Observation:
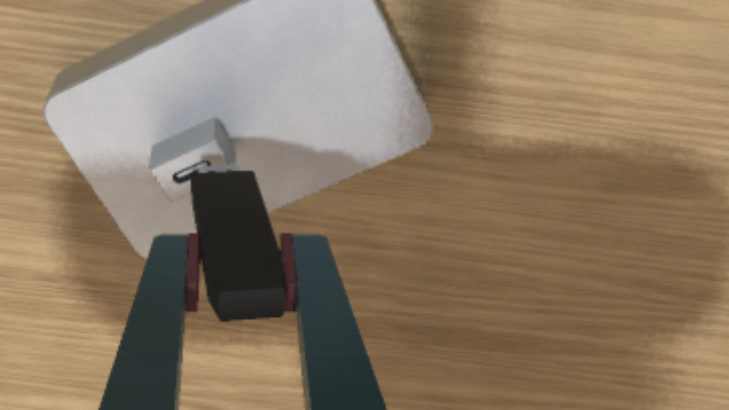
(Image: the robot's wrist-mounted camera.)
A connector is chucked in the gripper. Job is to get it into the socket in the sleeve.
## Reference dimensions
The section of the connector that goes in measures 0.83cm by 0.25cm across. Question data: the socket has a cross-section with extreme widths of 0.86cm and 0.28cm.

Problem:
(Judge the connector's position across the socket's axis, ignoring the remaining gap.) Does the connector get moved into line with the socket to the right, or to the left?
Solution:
left
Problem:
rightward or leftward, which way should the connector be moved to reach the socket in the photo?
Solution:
leftward
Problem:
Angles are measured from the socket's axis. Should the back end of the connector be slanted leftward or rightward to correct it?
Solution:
It should be slanted leftward.
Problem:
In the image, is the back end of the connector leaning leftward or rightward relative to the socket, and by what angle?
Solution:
Rightward, 7°
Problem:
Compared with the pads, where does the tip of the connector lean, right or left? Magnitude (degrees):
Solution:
7° left
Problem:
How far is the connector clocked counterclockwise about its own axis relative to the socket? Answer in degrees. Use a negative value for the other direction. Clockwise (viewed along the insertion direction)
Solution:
-27
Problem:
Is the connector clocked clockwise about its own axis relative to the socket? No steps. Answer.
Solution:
yes
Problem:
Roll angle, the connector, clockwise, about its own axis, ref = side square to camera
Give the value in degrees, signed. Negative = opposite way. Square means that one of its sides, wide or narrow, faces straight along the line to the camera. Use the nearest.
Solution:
12
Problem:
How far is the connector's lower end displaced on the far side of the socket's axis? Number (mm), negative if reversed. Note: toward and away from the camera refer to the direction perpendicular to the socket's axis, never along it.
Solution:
-2.1
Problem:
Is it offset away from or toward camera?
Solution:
Toward
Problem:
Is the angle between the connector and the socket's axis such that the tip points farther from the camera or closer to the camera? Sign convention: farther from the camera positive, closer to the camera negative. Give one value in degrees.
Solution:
5
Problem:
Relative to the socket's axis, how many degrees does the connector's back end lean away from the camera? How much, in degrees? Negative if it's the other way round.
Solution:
-5
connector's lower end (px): (218, 170)
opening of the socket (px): (191, 172)
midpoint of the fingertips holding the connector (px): (240, 244)
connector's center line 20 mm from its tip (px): (230, 218)
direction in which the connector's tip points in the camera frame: [-0.12, -0.35, 0.93]
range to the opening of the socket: 18.5 cm
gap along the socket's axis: 2.2 mm
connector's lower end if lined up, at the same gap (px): (191, 177)
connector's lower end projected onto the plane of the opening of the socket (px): (218, 164)
